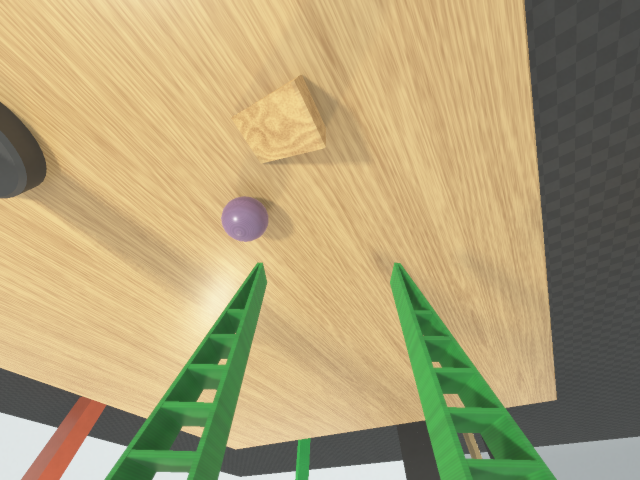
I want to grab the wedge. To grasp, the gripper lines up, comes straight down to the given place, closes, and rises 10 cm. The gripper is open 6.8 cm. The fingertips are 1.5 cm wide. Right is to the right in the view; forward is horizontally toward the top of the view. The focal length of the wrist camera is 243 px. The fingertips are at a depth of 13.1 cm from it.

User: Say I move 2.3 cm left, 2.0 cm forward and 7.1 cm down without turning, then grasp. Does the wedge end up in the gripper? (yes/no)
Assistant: no

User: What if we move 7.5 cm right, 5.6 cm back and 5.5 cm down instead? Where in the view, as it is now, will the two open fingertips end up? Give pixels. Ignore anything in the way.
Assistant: [374, 274] and [454, 274]

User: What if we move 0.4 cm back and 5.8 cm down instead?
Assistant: [281, 220] and [374, 220]
